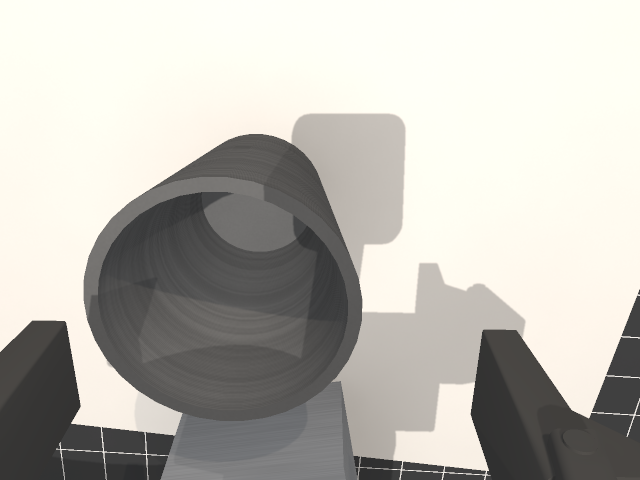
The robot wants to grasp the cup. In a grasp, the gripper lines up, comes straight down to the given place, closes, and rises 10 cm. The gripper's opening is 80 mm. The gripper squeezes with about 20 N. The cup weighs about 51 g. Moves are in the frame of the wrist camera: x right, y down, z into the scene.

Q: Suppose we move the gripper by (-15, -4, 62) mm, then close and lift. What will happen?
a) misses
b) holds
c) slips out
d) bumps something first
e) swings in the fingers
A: b
